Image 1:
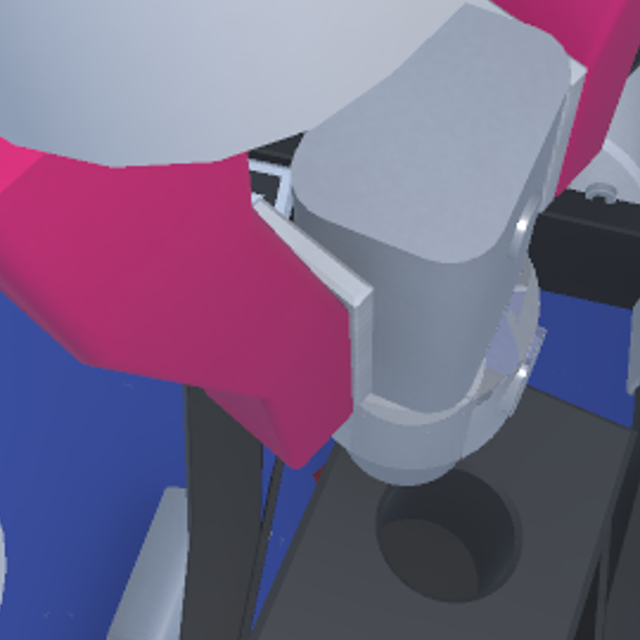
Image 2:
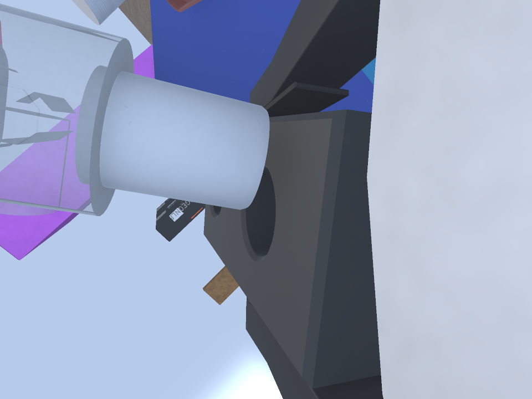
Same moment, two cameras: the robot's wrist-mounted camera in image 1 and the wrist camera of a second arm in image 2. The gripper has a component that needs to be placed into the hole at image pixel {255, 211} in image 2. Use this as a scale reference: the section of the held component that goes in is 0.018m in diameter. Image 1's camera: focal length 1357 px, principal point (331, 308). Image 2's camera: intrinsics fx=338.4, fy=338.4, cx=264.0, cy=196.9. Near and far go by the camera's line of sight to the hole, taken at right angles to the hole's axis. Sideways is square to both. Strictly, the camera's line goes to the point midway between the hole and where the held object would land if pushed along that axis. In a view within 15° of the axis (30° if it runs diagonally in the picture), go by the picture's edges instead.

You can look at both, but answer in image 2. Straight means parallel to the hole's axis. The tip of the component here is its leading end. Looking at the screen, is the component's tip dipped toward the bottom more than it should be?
Yes
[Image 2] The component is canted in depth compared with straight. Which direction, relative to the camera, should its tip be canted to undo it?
Away from the camera
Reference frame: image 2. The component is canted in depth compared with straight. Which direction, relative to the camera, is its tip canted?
Toward the camera
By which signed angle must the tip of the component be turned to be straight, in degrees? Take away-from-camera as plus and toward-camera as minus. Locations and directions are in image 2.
+7°
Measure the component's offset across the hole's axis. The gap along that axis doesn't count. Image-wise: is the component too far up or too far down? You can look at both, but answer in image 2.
Too far up
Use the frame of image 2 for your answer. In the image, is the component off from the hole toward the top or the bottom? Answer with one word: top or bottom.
top
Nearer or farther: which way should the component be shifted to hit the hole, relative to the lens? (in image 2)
Farther
